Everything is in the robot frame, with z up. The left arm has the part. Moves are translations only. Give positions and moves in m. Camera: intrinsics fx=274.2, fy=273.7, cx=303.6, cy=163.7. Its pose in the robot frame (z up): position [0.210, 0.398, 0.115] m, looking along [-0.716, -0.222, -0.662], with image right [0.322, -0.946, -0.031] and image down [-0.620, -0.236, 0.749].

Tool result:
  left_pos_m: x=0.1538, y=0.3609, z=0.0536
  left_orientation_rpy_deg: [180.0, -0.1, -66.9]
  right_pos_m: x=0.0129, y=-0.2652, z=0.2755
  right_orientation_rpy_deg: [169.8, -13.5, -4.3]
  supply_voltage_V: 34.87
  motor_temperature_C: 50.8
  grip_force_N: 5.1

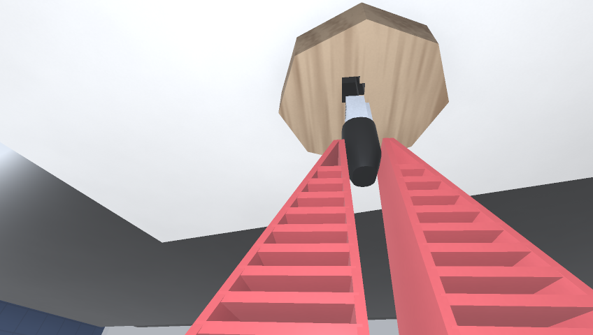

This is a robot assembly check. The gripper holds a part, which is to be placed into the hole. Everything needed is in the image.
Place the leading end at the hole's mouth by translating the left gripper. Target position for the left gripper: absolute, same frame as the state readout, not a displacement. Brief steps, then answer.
Now at x=0.1538, y=0.3609, z=0.0536
Move by x=0.0004, y=0.0006, z=-0.0114
x: 0.1538 + 0.0004 = 0.1542
y: 0.3609 + 0.0006 = 0.3615
z: 0.0536 - 0.0114 = 0.0422
Answer: x=0.1542, y=0.3615, z=0.0422
